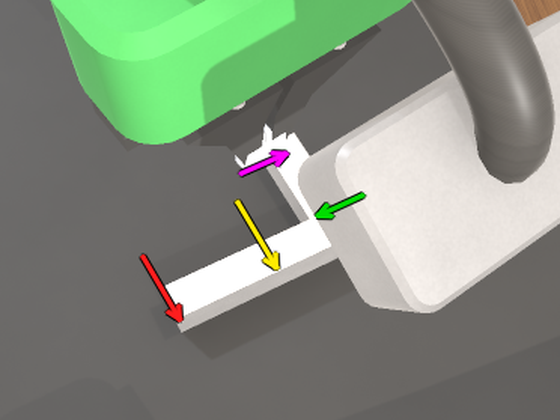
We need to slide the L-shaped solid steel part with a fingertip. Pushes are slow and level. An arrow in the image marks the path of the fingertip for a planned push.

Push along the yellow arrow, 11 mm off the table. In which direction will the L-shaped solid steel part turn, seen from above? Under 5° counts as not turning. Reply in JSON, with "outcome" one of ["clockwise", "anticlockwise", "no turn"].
{"outcome": "anticlockwise"}
